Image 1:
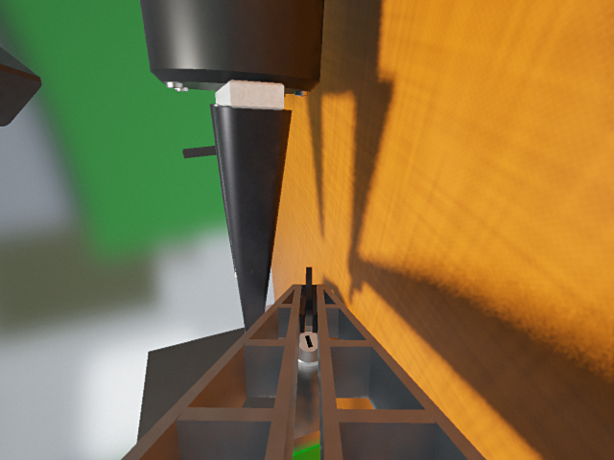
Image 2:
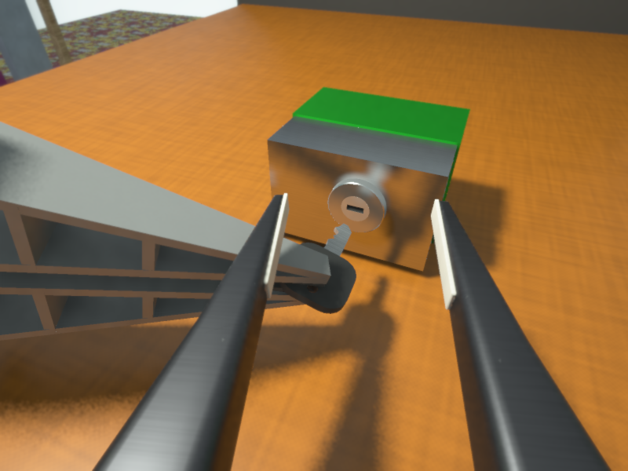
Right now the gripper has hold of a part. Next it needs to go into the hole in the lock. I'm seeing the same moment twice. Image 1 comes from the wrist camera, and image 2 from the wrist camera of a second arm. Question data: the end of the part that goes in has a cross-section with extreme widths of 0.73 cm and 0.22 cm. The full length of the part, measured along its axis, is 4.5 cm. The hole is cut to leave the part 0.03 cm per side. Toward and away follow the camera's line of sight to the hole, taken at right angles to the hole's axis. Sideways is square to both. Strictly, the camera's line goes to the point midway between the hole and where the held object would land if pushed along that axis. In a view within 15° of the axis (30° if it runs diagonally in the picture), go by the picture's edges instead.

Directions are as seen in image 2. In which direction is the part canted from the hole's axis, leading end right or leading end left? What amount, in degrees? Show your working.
Leading end at (344, 226)
30 mm back along its center line: (320, 272)
If it were straight, that would be at (317, 273)
The difference has a component of 2.0 px right
At about 2.73 px/mm, that's 2.0 / 2.73 = 0.7 mm
Its rear end leans asin(0.7 / 30) = 1° that way, so its leading end points left
=> 1° left

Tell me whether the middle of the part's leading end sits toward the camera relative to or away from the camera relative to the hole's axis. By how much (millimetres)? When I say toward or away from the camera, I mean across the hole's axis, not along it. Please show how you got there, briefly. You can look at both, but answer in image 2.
Image 2: leading end at (344, 226), hole at (355, 209)
Image 1: leading end at (309, 329), hole at (308, 341)
Let g be the gap along the axis, d the offset away from image 2's camera, and s the offset to the right in image 2
s ≈ 0.0 mm
In image 2 it looks 8.5 mm out along the axis: 0.62 g + 0.78 d = 8.5
In image 1 it looks 0.0 mm across the axis (right is positive): 1.0 d = 0.0
Solving: g = 13.7 mm, d = 0.0 mm
=> 0.0 mm

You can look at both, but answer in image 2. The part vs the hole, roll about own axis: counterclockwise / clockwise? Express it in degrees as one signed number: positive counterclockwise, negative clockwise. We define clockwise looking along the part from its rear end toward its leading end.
-18

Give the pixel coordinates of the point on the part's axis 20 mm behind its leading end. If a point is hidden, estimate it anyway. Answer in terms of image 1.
(309, 309)

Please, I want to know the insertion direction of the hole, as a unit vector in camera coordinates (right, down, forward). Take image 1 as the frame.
[-0.02, 0.75, 0.66]

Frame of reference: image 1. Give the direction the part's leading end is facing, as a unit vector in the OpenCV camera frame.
[0.01, 0.76, 0.64]

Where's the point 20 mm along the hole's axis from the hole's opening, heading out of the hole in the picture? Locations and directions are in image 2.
(339, 235)

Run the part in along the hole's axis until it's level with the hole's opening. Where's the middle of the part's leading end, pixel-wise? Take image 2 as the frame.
(355, 208)

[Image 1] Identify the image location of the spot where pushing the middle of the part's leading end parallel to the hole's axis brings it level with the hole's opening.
(308, 341)

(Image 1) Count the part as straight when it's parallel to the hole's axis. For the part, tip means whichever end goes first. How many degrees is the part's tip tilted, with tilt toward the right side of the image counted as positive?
2°

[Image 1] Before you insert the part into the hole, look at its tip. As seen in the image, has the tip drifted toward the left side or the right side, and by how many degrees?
The right side, 2 degrees

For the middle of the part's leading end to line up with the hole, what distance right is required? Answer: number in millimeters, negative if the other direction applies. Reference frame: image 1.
0.0
